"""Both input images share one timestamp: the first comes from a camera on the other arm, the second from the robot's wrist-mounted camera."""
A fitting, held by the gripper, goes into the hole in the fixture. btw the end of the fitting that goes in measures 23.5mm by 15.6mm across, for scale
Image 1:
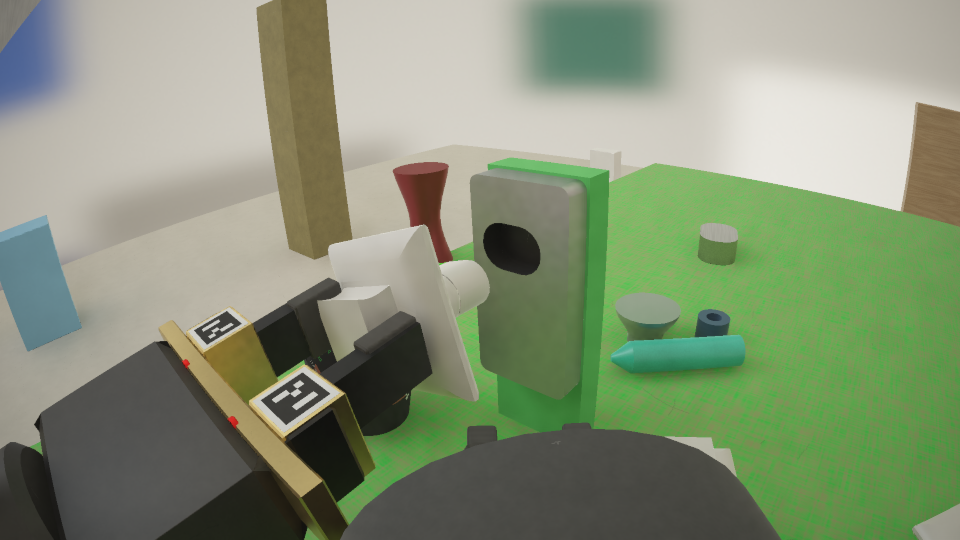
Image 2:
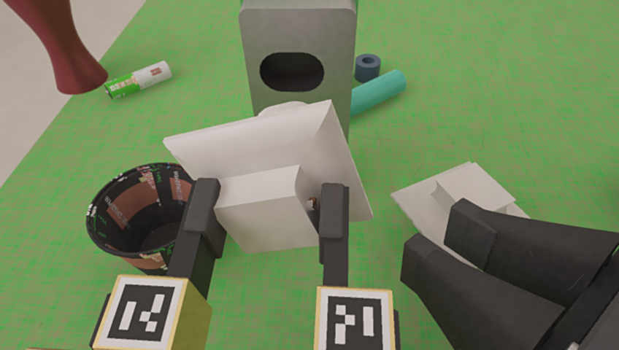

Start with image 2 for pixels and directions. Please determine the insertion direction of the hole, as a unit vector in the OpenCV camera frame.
[0.04, -0.74, 0.67]
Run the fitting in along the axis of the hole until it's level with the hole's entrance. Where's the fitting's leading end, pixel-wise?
(292, 80)
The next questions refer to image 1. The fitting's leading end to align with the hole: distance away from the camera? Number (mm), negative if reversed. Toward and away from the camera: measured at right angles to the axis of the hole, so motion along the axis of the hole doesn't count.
-1.8
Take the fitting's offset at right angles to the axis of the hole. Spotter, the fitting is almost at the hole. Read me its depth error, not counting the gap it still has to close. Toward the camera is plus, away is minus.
-1.8 mm
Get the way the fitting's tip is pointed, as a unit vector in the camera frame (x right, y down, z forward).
[0.68, -0.33, 0.66]
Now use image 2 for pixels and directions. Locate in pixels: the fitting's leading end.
(287, 119)
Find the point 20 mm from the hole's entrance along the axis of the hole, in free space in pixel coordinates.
(288, 103)
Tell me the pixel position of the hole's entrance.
(291, 72)
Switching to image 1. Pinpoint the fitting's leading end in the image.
(465, 281)
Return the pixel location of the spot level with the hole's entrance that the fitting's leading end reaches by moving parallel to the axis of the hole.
(511, 257)
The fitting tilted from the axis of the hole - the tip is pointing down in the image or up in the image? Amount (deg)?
down, 1 deg
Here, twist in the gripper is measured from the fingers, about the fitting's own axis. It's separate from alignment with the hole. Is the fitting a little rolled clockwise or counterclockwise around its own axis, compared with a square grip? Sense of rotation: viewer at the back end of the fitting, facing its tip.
counterclockwise
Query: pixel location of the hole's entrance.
(510, 248)
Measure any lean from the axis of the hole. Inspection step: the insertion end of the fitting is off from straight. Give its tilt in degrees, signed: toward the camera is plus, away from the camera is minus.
2°
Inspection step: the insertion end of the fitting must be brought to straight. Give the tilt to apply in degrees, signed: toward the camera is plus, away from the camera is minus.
-2°
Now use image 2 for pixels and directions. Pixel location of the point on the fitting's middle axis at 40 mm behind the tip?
(272, 204)
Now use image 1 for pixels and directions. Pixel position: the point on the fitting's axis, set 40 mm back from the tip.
(371, 328)
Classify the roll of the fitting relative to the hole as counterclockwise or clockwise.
counterclockwise
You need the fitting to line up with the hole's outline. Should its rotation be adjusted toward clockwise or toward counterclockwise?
It should be adjusted toward clockwise.
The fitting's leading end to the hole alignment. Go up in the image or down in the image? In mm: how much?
up, 2.9 mm
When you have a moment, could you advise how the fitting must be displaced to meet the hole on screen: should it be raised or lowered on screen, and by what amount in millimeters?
Raised, 2.9 mm
